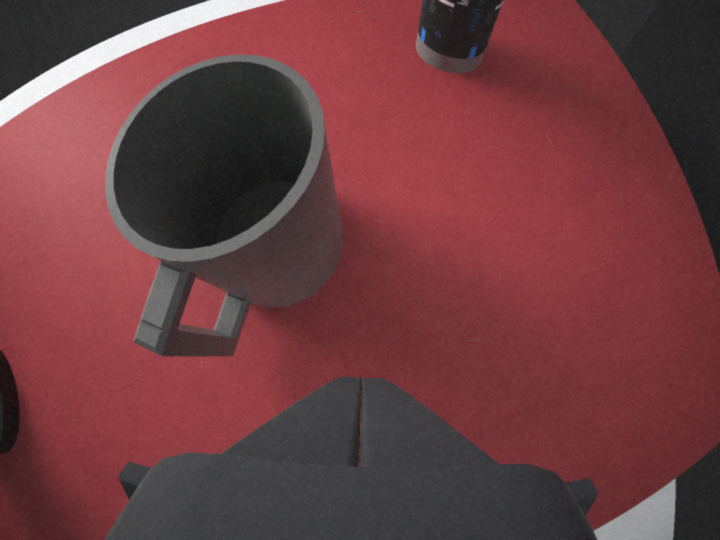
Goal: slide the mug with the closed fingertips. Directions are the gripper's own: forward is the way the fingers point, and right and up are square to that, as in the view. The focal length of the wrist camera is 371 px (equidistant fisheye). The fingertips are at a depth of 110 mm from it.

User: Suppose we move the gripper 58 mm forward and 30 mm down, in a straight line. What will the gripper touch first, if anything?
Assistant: Nothing
